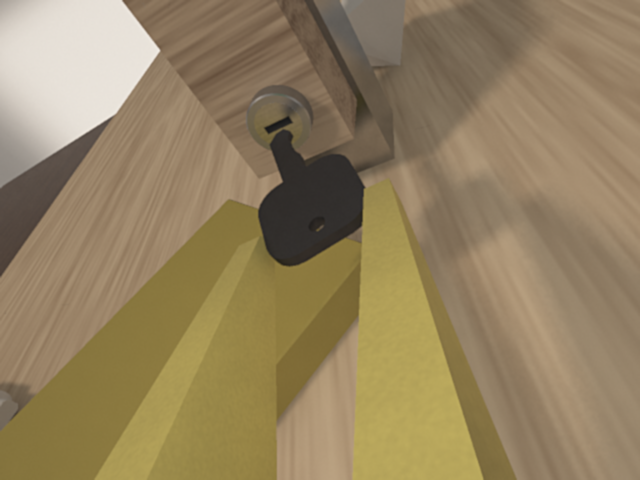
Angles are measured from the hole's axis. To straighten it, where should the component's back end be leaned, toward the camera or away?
It should be leaned away from the camera.
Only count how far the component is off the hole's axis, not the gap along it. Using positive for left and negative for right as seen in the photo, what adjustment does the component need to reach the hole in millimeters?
+1.5 mm
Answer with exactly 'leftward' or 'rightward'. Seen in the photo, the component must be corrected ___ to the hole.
leftward
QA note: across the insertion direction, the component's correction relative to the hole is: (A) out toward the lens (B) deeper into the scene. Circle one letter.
B
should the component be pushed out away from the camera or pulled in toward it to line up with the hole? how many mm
pushed out away from the camera, 1.3 mm
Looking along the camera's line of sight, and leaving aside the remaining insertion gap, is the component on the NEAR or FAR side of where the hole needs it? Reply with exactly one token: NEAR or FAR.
NEAR
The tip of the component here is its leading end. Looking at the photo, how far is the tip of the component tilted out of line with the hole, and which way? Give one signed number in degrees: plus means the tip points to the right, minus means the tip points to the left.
-18.0°
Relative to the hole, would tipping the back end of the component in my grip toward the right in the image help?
No
